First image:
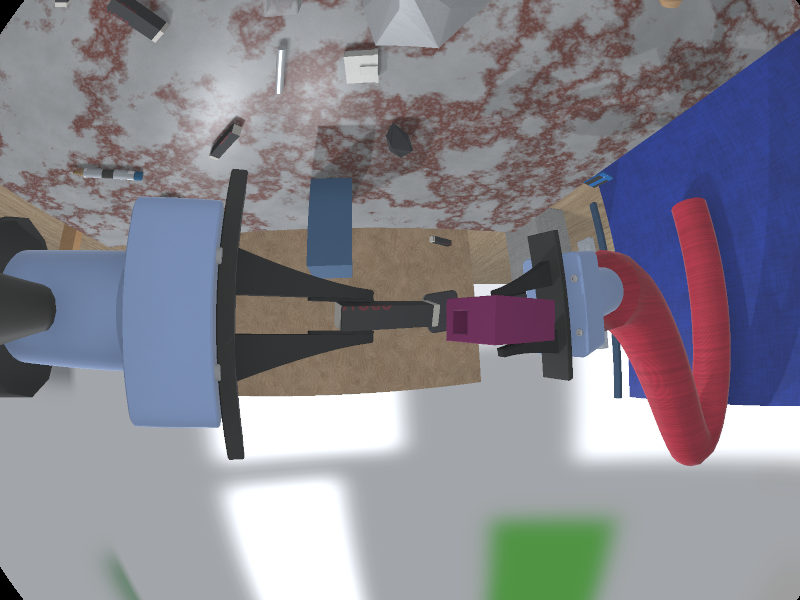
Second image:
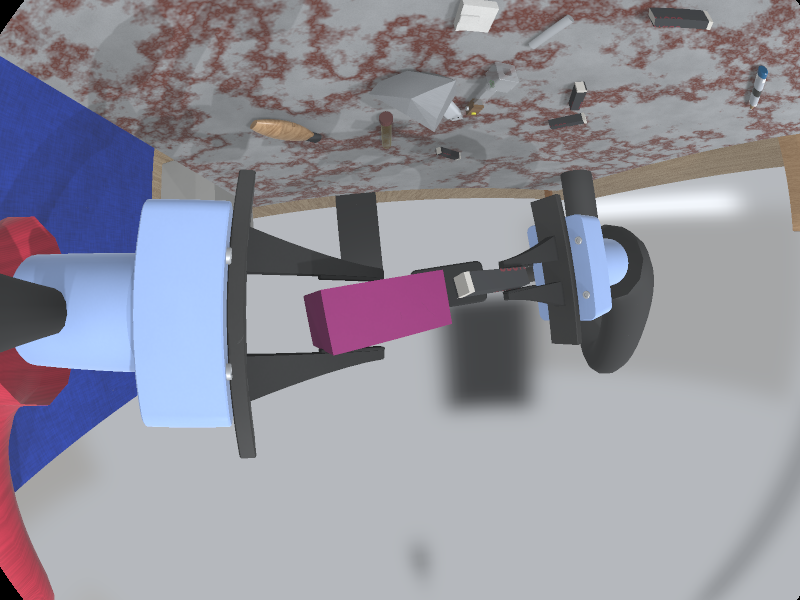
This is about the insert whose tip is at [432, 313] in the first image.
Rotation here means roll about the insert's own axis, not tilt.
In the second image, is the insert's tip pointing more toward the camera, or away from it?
toward

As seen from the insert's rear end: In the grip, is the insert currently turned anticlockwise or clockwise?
clockwise

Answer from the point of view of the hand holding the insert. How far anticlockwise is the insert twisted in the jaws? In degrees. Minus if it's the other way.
-13
